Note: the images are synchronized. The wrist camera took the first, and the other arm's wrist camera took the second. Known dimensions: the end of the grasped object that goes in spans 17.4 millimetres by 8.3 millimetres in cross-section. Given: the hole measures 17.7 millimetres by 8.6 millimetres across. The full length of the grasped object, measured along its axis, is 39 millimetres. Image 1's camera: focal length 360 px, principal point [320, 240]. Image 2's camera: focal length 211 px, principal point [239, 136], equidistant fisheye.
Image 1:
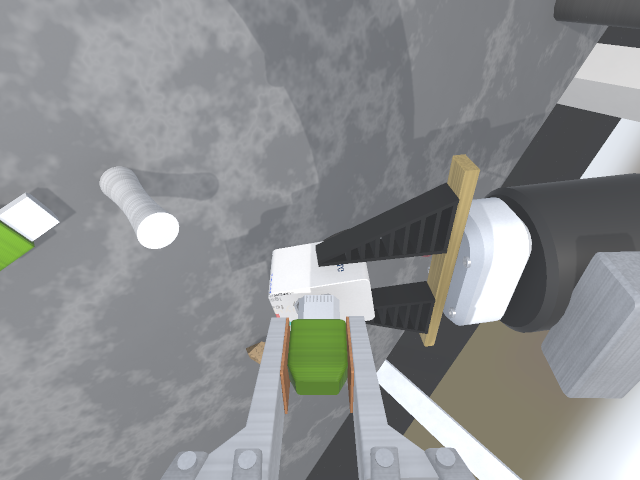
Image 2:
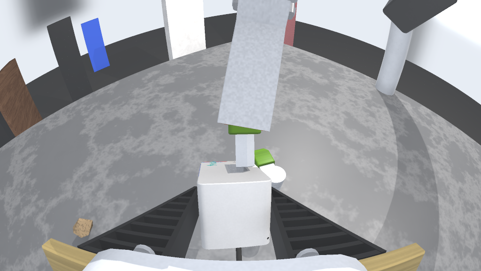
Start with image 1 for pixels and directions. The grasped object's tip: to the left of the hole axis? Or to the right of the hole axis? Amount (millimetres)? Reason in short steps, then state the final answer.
Tip at [319, 300], hole at [316, 303]
Gap along the axis ≈ 2.1 mm
Pushed straight in, it lands at [319, 297]
Its miss has a component of 3.3 px to the right
Scale that way ≈ 2.26 px/mm
Offset = 3.3 / 2.26 = 1.5 mm
Final answer: 1.5 mm right

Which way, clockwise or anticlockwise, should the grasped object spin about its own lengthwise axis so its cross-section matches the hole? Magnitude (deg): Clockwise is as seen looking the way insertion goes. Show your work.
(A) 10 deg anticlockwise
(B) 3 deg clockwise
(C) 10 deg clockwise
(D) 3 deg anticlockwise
Across its tip, its midline runs from [299, 301] to [339, 300]
Matched to the hole, that would run from [299, 303] to [339, 298]
So it's rolled about 10° clockwise
Final answer: A

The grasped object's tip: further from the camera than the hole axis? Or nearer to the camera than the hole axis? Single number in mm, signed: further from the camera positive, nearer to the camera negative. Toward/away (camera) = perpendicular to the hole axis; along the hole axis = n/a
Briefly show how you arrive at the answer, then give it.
Image 1: tip at [319, 300], hole at [316, 303]
Image 2: tip at [245, 164], hole at [236, 168]
Let g be the gap along the axis, d the offset away from image 1's camera, and s the offset to the right in image 1
s ≈ 1.5 mm
In image 1 it looks -1.0 mm out along the axis: 0.77 g + 0.64 d = -1.0
In image 2 it looks 4.1 mm across the axis (right is positive): -1.0 d - 0.04 s = 4.1
Solving: g = 2.2 mm, d = -4.2 mm
Final answer: -4.2

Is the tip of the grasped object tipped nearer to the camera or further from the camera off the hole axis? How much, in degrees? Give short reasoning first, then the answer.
If it were straight, the grasped object would be seen about 50° from end-on
It's seen about 51° from end-on
Its tail end leans 51 - 50 = 1° further from the camera, so its tip points nearer to the camera
Final answer: 1 deg nearer

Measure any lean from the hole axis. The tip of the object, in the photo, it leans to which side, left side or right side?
right

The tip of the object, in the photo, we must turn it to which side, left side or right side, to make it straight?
left
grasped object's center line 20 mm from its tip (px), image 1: [318, 340]
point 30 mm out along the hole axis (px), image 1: [318, 364]
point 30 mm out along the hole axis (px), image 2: [236, 106]
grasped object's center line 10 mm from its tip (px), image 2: [244, 143]
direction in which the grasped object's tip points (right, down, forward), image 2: [0.02, 1.00, 0.01]
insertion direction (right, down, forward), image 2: [0.01, 1.00, 0.06]
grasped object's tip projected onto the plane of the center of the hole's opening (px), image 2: [245, 168]

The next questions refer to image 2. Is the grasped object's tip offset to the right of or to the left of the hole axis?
right

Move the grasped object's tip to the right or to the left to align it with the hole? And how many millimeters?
4.1 mm left
